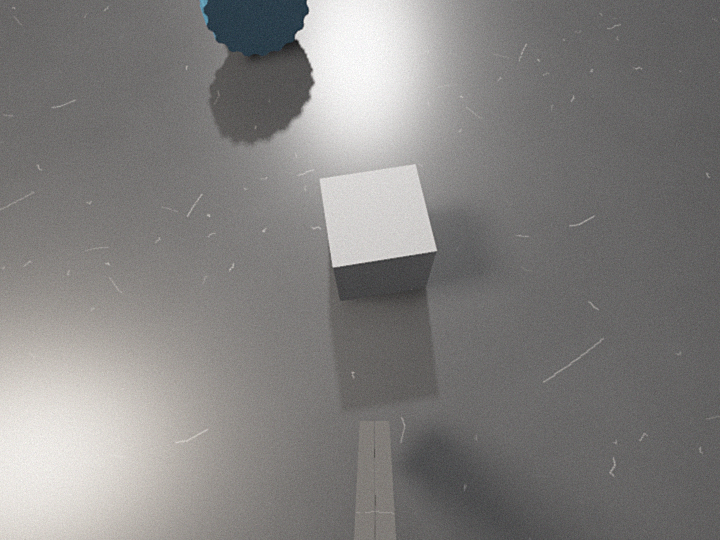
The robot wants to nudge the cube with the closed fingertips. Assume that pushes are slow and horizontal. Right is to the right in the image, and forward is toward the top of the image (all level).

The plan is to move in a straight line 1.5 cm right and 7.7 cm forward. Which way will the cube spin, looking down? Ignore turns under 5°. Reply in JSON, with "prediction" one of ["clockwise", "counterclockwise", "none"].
{"prediction": "counterclockwise"}

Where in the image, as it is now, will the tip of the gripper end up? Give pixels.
[412, 219]

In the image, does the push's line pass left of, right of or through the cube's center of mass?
Right of it
